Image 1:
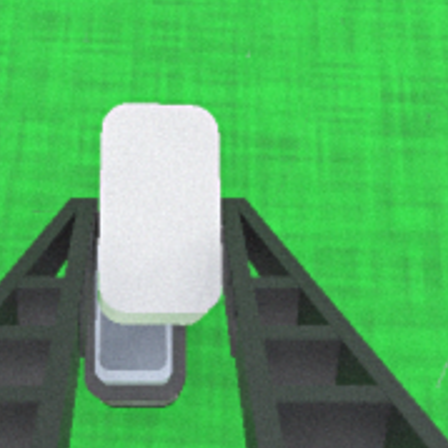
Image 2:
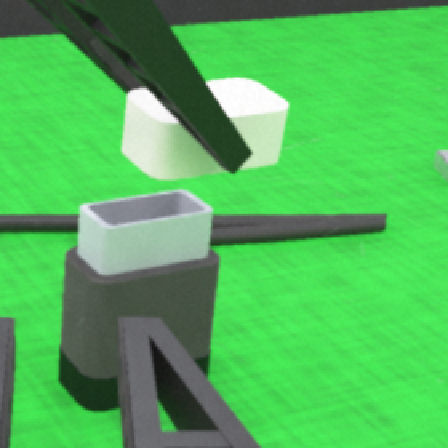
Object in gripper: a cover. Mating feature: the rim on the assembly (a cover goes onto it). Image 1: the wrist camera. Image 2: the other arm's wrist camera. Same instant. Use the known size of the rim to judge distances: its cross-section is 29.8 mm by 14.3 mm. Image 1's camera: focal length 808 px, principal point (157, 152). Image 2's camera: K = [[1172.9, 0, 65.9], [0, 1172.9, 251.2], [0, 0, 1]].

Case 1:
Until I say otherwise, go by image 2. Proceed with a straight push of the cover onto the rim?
No. Swing the cover's upper end 2° left and 4° to the far side, pivoting on its lower end. Move the cover 1.14 cm left and 0.26 cm to the near side. Then slide it straight on.

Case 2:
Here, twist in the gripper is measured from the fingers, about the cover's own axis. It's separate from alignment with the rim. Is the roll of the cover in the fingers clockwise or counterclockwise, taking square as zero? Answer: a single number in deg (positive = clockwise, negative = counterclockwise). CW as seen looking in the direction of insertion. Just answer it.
0

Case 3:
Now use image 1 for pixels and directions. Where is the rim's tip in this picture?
(133, 298)

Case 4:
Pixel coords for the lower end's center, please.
(154, 225)

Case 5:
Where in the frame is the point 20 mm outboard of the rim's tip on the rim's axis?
(130, 279)

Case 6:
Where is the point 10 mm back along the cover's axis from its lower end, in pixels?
(158, 210)

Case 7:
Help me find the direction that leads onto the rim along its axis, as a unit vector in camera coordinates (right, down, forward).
[0.00, 0.33, 0.94]

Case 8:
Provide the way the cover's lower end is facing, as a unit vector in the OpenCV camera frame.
[-0.08, 0.33, 0.94]

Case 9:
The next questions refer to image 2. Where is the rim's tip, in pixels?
(146, 208)

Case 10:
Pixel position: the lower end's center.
(200, 155)

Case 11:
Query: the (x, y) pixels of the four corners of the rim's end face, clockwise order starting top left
(77, 205), (185, 188), (216, 210), (104, 228)

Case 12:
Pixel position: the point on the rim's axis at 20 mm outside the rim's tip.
(153, 128)

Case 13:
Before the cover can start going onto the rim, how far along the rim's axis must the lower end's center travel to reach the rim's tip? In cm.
1.33 cm

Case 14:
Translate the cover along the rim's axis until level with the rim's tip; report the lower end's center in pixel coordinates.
(194, 207)

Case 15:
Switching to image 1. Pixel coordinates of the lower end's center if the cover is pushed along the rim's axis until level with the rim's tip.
(154, 242)
